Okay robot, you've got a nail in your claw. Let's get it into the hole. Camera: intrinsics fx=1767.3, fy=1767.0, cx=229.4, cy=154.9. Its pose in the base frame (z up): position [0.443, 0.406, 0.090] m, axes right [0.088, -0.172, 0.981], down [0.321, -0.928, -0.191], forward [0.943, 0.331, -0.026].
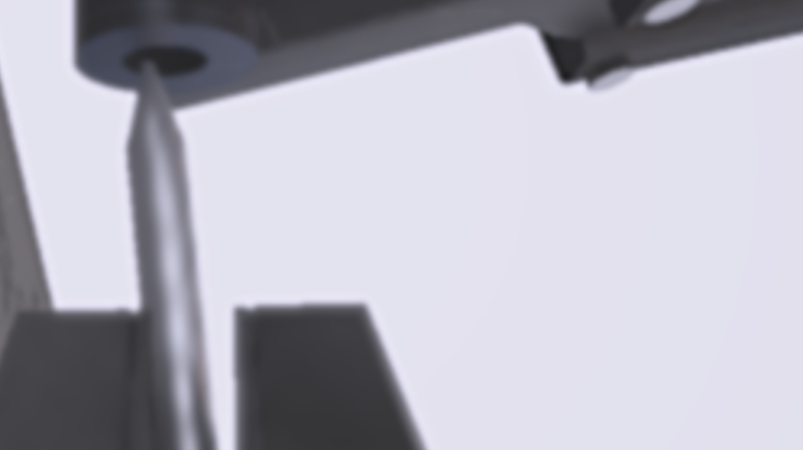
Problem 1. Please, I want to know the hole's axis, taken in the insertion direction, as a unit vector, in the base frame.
[0.00, 0.99, 0.14]
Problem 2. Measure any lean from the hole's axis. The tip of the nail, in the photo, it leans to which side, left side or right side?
left
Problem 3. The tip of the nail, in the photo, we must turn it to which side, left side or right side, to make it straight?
right
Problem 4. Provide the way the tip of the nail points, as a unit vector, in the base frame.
[0.04, 1.00, 0.06]
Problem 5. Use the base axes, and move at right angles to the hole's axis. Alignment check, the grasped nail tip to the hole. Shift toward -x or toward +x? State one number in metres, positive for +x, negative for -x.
+0.0003
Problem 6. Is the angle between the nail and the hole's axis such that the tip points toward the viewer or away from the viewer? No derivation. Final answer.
Away
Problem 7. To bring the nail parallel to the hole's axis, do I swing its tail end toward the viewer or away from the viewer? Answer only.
Away
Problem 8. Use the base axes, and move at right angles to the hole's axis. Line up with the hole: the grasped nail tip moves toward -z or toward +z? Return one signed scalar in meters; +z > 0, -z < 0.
+0.0012
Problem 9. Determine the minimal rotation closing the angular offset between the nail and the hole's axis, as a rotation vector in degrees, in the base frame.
[5, 0, 2]
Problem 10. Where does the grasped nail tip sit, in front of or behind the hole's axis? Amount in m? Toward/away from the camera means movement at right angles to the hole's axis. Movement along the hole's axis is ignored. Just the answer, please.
In front, 0.0001 m
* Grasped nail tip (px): (147, 63)
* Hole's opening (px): (165, 61)
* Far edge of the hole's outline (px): (165, 77)
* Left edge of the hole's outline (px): (121, 62)
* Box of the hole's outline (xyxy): [121, 44, 209, 77]
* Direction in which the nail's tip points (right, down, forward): [-0.11, -0.92, 0.37]
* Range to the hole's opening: 12.4 cm
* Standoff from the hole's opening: 0.0002 m
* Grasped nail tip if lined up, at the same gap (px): (165, 63)
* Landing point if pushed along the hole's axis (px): (147, 61)
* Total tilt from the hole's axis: 5.3 deg
